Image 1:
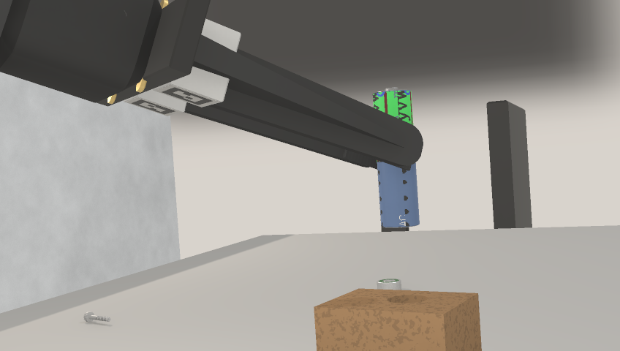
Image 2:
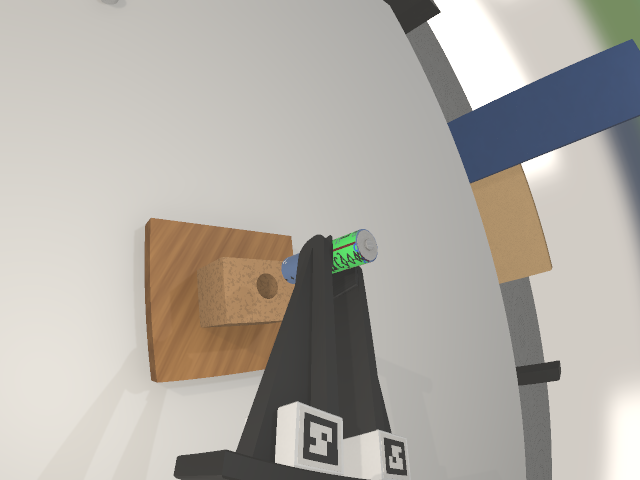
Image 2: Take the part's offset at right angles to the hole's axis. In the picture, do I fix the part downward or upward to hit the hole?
Fix it downward in the picture.
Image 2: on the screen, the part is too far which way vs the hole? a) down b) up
b
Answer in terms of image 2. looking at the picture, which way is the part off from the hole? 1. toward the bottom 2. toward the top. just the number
2
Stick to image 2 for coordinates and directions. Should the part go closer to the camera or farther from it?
Farther
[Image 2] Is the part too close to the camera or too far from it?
Too close
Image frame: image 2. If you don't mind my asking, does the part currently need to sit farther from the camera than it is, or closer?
farther
